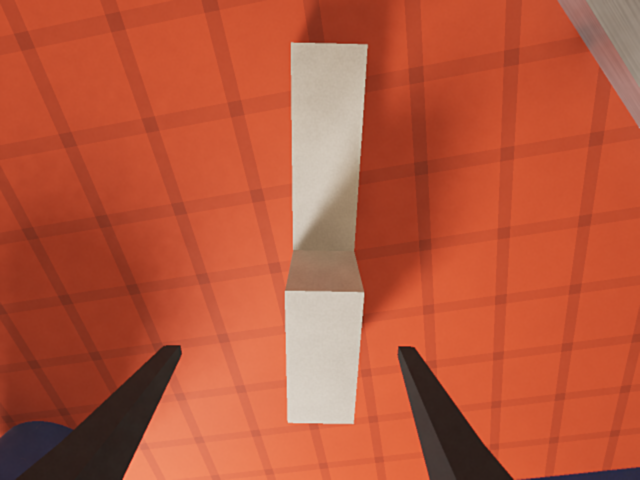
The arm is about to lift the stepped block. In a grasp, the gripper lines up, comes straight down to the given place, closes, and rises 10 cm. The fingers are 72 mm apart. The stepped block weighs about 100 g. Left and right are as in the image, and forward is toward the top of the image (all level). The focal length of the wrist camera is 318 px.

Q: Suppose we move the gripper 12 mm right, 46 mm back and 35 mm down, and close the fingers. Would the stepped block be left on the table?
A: No

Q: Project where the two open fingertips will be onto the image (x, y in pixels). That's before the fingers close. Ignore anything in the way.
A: [249, 375] and [396, 375]

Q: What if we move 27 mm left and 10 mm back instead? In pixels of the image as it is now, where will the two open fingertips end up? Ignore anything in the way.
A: [108, 373] and [317, 374]

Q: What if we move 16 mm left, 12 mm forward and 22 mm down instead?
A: [157, 283] and [345, 284]

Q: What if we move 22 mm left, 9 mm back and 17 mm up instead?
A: [88, 414] and [333, 415]
